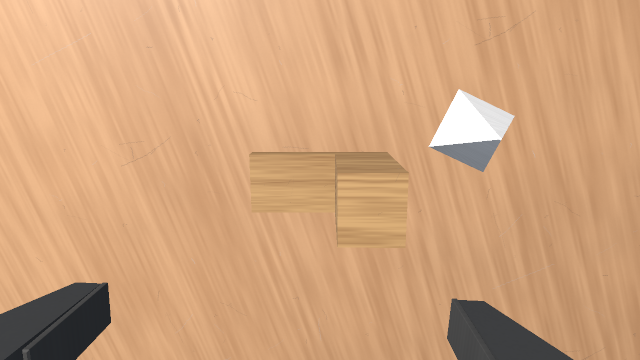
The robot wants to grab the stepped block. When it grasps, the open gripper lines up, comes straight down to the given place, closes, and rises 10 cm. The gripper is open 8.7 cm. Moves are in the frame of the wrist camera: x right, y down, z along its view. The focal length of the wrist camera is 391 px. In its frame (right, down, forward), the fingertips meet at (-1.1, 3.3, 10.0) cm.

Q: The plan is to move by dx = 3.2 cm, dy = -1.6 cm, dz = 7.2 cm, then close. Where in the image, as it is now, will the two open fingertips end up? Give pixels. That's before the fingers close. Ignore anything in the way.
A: (269, 215) and (467, 224)

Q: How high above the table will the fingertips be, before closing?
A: 7.4 cm

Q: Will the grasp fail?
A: Yes

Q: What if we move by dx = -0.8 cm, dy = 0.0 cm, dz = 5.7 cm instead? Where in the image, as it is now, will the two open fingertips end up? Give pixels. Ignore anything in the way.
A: (166, 258) and (382, 267)

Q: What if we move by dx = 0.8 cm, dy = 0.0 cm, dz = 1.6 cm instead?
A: (164, 286) and (457, 299)
